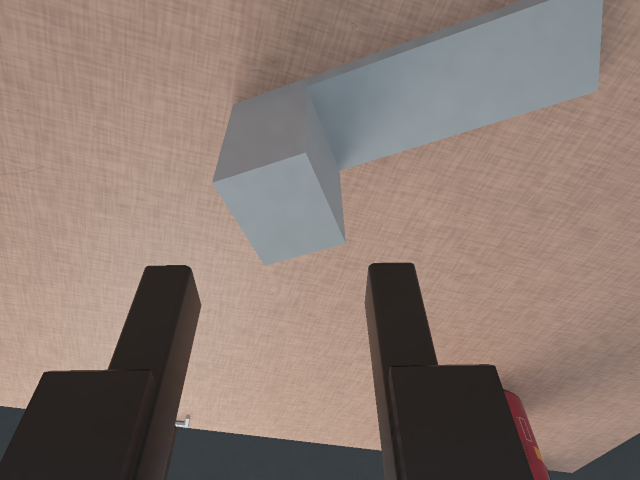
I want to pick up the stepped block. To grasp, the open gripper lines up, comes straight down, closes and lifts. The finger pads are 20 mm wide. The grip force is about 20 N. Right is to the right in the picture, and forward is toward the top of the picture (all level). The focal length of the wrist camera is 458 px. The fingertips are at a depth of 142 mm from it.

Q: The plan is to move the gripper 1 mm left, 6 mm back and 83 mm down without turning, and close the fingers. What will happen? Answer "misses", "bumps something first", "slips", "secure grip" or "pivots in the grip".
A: secure grip

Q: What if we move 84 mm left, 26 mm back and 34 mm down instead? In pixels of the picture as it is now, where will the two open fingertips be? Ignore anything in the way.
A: [13, 269] and [144, 267]

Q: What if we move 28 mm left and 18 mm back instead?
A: [121, 322] and [278, 320]

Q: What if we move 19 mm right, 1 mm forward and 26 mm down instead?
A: [265, 228] and [414, 226]

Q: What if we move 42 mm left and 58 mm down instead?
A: [117, 178] and [247, 177]

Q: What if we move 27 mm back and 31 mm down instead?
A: [223, 272] and [354, 271]

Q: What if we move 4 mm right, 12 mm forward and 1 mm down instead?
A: [202, 255] and [381, 253]

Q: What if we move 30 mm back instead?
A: [212, 343] and [360, 341]

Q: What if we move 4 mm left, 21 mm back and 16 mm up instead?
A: [187, 369] and [353, 366]
